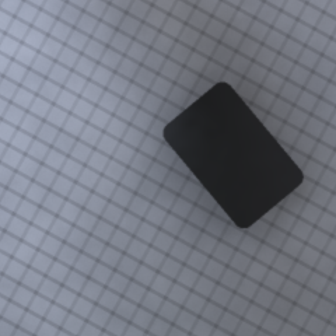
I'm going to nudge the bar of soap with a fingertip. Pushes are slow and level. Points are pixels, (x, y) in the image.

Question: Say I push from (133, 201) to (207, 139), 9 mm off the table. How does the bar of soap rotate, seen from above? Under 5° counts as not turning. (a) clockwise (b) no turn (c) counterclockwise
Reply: a
